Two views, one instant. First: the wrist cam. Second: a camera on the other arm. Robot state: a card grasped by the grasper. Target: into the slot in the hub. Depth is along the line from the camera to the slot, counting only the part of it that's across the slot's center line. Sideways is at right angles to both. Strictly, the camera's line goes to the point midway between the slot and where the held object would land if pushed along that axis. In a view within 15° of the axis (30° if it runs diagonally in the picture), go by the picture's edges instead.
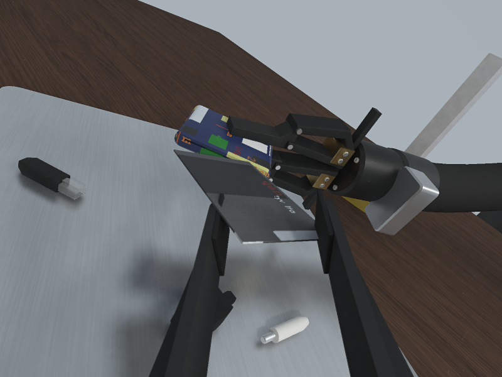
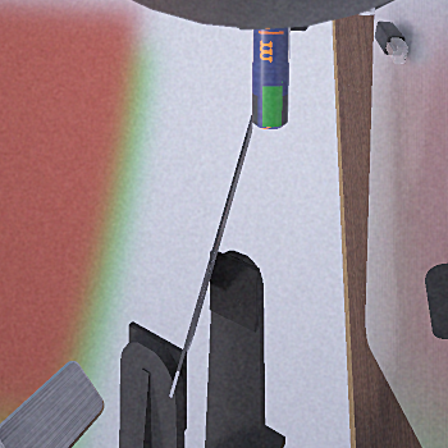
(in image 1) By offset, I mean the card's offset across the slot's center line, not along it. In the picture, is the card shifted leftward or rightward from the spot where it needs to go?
It's shifted leftward.
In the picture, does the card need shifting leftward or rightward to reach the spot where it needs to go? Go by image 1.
It needs shifting rightward.
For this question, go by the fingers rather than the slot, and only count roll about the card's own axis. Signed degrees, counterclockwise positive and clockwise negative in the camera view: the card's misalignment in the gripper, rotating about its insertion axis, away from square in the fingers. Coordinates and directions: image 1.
-28°
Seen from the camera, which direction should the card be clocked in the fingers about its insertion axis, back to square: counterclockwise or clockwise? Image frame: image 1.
counterclockwise
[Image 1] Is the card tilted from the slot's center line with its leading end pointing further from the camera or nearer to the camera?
further
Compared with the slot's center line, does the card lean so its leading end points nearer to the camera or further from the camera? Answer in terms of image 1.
further
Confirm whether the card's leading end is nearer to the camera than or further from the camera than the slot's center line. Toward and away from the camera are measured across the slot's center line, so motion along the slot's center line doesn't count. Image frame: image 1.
nearer
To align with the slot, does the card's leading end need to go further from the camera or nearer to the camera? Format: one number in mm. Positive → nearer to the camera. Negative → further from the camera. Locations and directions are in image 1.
-6.6
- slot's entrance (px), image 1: [222, 155]
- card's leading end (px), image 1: [214, 156]
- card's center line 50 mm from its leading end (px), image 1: [253, 197]
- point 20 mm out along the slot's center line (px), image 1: [216, 170]
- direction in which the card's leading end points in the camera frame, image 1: [-0.49, -0.51, 0.71]
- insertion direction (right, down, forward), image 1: [0.10, -0.59, 0.80]
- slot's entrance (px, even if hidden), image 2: [267, 92]
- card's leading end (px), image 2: [251, 124]
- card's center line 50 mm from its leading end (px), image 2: [215, 251]
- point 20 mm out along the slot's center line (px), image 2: [266, 138]
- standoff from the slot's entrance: 15.9 mm
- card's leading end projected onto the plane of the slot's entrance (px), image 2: [252, 88]
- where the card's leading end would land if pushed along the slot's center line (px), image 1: [219, 145]
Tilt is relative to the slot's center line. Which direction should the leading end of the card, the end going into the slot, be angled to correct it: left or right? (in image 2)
left
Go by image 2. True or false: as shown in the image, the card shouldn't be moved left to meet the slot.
True
